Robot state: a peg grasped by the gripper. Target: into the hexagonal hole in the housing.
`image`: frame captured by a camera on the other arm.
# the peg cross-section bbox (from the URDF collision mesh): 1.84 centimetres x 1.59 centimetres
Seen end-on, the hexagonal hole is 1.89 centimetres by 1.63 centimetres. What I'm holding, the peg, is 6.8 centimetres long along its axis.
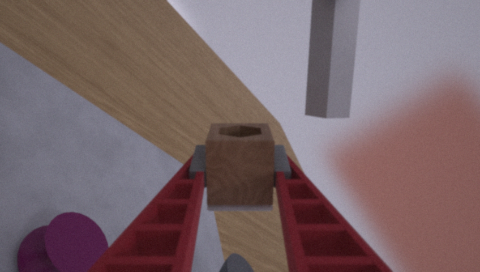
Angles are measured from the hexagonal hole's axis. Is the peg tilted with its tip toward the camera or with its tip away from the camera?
It's tilted 2° with its tip toward the camera.
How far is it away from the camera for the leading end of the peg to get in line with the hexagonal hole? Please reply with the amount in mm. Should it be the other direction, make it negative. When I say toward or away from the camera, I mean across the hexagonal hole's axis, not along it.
-5
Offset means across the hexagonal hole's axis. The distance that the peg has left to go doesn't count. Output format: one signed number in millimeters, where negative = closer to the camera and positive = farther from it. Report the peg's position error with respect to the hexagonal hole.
5
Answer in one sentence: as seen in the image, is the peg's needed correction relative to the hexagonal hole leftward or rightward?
Its needed correction is leftward.
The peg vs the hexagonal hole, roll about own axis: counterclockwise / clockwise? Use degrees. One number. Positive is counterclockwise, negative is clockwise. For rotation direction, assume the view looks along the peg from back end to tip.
-16
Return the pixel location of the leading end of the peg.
(327, 114)
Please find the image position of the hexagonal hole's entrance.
(240, 130)
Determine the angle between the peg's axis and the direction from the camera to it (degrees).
81°
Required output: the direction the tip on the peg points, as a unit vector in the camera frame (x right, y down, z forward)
[-0.02, 0.97, 0.23]
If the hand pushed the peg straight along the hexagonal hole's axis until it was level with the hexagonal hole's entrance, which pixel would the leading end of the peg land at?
(326, 130)
